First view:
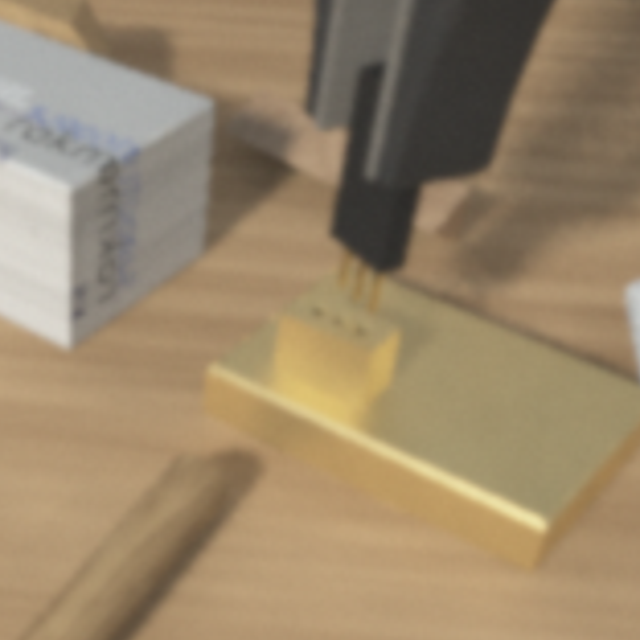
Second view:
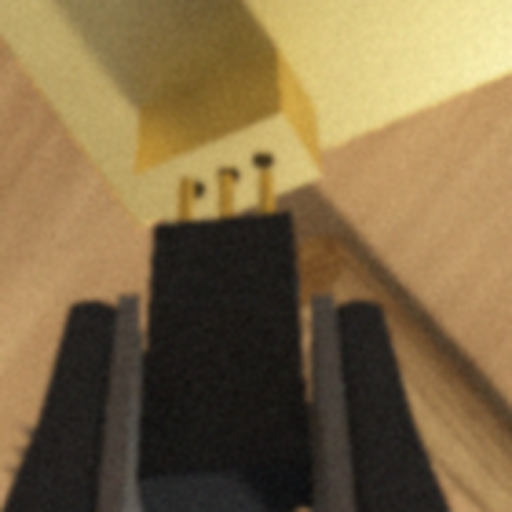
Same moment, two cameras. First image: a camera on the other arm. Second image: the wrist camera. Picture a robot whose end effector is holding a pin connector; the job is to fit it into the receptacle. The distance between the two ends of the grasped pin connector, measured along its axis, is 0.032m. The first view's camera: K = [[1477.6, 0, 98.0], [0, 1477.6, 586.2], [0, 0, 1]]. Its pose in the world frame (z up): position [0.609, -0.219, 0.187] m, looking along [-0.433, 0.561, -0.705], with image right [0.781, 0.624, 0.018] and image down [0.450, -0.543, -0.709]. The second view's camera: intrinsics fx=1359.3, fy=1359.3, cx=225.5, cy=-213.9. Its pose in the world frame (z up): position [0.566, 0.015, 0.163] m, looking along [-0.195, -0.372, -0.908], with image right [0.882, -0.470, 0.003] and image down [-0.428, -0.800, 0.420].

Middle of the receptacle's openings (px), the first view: x=340, y=320
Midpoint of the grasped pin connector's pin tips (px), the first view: x=356, y=298
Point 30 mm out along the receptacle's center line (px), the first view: x=372, y=123
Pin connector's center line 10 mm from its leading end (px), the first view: x=369, y=235
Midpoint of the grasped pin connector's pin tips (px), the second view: x=225, y=179
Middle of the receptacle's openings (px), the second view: x=228, y=176
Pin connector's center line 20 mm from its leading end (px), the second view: x=225, y=354
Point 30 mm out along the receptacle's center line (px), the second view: x=230, y=466
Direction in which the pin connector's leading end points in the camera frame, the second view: [0.00, -0.38, 0.92]
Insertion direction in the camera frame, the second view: [0.00, -0.42, 0.91]
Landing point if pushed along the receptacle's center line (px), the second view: x=225, y=156
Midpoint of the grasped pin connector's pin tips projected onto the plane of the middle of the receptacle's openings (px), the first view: x=353, y=315
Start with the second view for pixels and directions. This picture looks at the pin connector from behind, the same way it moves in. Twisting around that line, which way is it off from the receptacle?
Clockwise.
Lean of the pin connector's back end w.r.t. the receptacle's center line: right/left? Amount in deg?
0 degrees
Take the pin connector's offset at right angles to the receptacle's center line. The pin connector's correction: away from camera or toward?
Away from the camera.
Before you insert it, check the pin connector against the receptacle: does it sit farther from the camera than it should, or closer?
Closer
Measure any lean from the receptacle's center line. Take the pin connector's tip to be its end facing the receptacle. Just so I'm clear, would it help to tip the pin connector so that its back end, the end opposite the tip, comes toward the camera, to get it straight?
No
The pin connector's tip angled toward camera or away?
away
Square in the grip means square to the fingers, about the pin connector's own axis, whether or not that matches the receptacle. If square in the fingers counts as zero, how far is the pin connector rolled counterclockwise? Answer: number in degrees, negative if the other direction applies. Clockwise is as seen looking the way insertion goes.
6
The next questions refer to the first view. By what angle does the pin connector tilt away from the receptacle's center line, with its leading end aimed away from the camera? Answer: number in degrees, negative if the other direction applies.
-2
